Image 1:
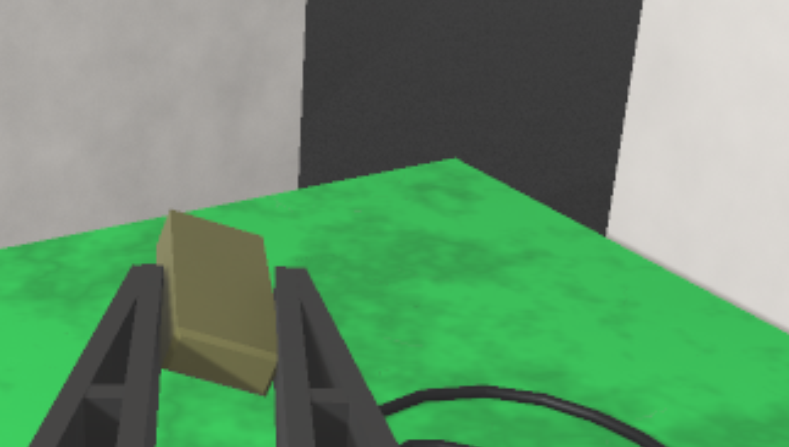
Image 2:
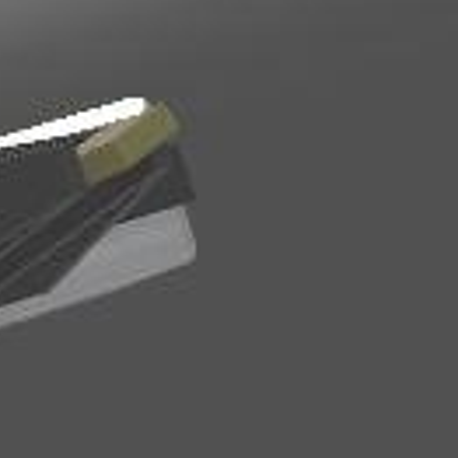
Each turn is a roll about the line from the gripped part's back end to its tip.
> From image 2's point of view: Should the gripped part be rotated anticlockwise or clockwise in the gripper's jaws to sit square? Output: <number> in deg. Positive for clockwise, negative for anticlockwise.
19
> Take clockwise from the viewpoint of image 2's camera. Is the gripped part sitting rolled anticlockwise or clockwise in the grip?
anticlockwise
